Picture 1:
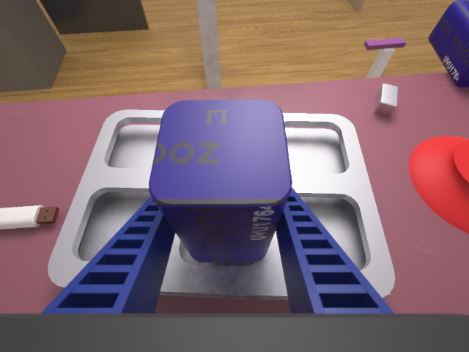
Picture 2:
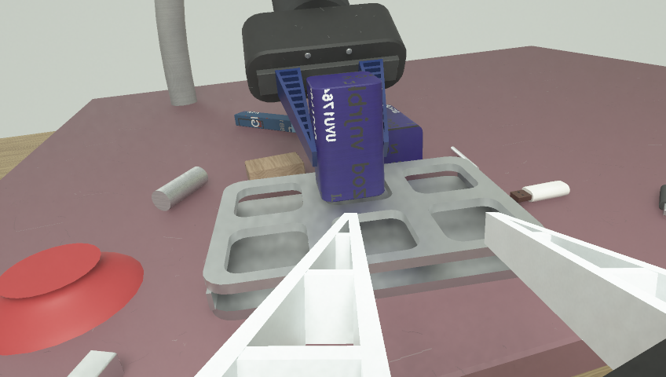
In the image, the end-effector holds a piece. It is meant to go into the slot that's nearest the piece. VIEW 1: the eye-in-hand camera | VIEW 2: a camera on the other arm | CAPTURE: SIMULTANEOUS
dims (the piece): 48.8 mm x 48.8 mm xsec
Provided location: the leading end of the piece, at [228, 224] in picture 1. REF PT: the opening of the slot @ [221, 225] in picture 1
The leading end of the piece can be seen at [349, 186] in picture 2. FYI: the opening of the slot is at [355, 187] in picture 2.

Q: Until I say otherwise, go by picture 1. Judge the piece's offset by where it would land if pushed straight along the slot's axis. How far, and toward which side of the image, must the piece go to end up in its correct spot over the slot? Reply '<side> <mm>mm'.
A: left 4.8mm

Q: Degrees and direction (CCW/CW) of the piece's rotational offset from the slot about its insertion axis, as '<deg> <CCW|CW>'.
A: 2.0 CCW

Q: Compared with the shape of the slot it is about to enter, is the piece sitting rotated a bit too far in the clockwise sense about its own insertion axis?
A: No

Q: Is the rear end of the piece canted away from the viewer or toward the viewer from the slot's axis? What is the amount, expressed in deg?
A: Away, 0.1 deg
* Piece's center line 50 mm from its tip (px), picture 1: [225, 187]
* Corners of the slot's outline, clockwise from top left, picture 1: [187, 189], [259, 191], [261, 267], [176, 264]
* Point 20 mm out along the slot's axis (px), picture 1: [219, 213]
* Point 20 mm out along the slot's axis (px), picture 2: [353, 164]
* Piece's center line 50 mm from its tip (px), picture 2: [345, 124]
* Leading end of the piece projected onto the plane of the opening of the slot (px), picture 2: [349, 188]
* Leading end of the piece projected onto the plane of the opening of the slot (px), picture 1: [228, 225]

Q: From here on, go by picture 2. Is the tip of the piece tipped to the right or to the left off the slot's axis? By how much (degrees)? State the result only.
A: Left, 0.4 deg
